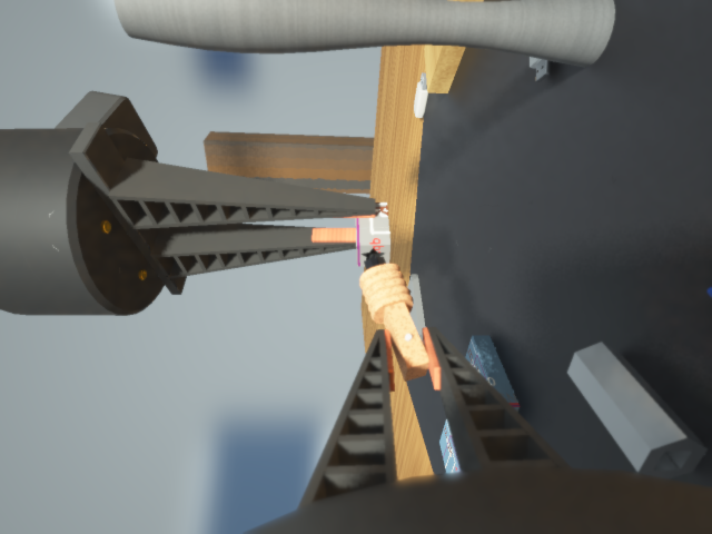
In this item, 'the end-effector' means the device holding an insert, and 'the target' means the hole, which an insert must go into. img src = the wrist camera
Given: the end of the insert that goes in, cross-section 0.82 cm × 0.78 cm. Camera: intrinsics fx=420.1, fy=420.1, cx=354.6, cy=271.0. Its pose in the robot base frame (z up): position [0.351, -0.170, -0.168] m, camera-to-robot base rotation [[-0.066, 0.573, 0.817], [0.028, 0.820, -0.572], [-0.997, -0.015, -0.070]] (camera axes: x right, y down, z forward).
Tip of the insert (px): (373, 260)
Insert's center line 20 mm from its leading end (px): (390, 303)
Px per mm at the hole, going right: 2.3
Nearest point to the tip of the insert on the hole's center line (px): (374, 278)
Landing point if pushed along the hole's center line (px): (372, 237)
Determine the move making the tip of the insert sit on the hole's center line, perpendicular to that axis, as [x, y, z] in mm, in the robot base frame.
[12.2, 0.0, -1.7]
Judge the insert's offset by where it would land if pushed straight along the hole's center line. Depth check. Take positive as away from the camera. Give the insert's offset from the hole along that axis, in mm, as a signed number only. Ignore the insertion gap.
-12.3
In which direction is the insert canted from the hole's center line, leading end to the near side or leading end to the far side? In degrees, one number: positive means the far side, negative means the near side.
-1
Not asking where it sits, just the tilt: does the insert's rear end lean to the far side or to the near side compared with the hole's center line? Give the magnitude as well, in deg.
1° to the far side
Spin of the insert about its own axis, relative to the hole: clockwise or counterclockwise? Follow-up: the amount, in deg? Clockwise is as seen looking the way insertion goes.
1° clockwise
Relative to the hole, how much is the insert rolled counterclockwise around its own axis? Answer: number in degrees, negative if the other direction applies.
-1
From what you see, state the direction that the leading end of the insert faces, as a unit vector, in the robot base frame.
[0.02, -0.97, 0.25]
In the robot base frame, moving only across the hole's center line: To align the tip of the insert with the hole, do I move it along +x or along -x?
+x
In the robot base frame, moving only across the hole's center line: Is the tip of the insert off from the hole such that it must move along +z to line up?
No
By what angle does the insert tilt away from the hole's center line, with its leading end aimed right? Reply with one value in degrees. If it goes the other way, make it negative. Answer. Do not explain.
-15
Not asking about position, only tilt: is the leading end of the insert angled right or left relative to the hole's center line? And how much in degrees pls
15° left
